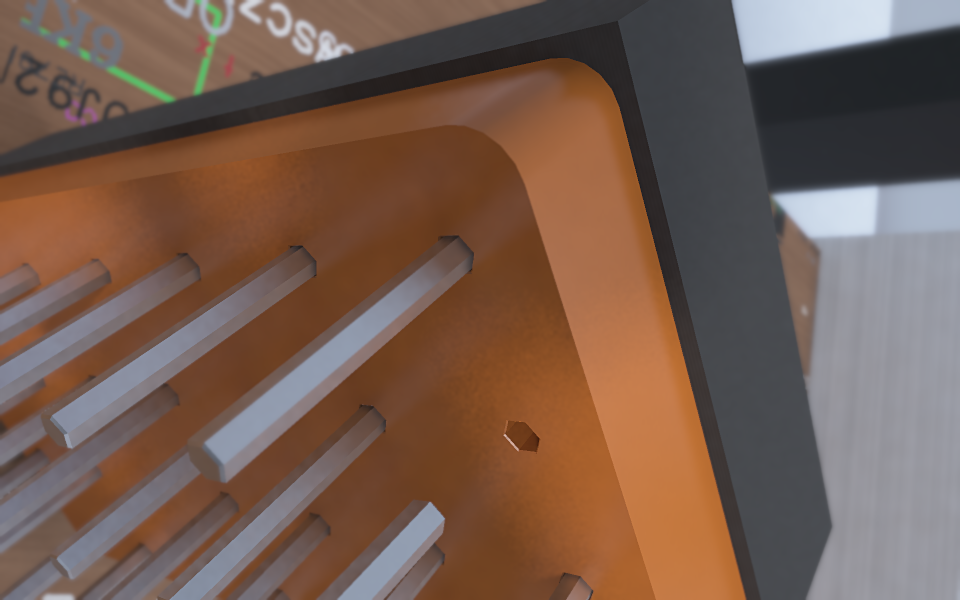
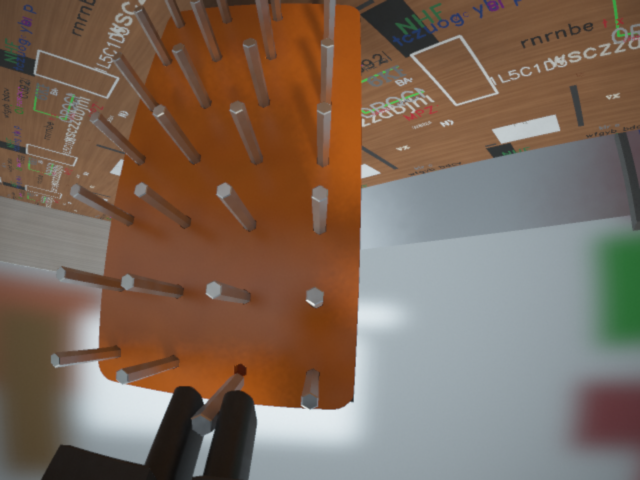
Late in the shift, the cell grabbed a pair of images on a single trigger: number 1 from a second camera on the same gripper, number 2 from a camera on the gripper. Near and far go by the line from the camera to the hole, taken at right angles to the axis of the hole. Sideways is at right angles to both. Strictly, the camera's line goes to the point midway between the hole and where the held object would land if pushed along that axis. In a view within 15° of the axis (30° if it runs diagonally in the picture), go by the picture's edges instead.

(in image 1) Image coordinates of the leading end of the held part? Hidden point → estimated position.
(429, 514)
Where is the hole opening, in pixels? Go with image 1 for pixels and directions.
(521, 437)
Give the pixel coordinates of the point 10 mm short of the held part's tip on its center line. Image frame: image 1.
(358, 590)
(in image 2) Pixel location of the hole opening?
(240, 370)
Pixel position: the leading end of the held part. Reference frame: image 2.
(237, 380)
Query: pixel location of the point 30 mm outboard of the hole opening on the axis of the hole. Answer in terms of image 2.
(209, 391)
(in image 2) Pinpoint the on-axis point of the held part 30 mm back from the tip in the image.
(209, 415)
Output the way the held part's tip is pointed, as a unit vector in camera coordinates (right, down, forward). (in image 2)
[-0.07, 0.18, 0.98]
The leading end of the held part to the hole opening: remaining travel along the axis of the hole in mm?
15 mm
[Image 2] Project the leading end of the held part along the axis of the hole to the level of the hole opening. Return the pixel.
(248, 371)
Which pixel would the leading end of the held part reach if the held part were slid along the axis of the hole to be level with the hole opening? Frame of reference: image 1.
(514, 416)
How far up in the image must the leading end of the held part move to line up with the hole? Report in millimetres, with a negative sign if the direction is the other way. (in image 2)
0
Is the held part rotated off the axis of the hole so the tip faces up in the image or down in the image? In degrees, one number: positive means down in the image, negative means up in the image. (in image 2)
-1
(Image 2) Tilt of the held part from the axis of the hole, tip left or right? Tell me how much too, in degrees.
left, 4 degrees
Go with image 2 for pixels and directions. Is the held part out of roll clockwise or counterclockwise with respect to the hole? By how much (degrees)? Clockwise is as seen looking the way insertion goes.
counterclockwise, 3 degrees
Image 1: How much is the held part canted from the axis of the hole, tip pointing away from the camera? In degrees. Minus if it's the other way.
+3
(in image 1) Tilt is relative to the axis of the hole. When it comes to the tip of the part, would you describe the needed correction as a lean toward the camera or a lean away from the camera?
Toward
